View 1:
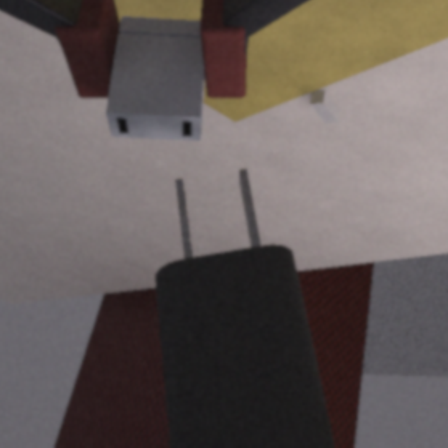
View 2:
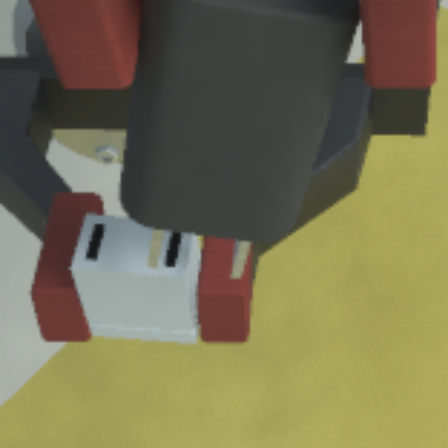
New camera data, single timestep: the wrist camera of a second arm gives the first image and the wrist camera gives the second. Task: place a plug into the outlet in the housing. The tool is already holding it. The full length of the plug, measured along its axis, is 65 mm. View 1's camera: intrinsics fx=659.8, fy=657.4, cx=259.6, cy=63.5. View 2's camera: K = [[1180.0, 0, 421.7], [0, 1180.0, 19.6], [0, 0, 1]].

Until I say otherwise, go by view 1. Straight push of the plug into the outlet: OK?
No. Swing the plug's rear end 11° left and 4° farther from the camera, pivoting on its tip. Turn it 3° clockwise, as seen from its rear end. Shift the plug 12 mm left and 5 mm closer to the camera. Then guide it straight in.
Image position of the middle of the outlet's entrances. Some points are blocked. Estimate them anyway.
(154, 127)
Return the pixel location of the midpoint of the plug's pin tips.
(211, 179)
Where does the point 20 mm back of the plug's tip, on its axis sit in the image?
(226, 277)
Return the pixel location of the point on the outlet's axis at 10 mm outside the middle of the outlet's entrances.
(149, 173)
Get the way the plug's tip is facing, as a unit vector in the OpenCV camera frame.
[-0.18, -0.80, 0.58]
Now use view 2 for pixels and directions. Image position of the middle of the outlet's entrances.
(134, 245)
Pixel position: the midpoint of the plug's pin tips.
(196, 256)
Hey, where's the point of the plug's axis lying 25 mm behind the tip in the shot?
(217, 161)
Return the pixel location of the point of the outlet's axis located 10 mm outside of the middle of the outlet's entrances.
(126, 212)
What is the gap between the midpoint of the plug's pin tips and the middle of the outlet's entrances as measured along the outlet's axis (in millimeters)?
8
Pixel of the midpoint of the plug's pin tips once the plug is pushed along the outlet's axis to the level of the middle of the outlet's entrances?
(200, 282)
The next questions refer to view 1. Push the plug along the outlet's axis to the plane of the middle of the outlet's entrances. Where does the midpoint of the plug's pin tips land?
(213, 143)
